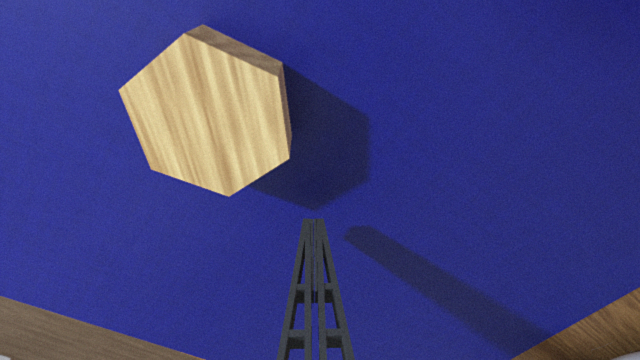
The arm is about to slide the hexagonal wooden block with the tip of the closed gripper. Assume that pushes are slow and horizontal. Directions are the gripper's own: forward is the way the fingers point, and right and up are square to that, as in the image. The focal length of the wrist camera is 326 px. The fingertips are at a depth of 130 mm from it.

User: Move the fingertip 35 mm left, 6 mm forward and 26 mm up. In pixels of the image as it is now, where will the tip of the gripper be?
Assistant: [213, 169]

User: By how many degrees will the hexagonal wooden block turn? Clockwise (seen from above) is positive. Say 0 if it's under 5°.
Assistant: 22

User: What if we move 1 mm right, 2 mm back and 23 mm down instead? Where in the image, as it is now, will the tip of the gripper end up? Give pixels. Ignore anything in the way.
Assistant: [317, 261]

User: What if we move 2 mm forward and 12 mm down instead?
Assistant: [313, 240]

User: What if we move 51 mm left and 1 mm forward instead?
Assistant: [185, 225]

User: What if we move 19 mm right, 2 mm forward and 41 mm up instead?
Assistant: [372, 141]

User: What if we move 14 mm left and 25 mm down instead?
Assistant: [283, 259]
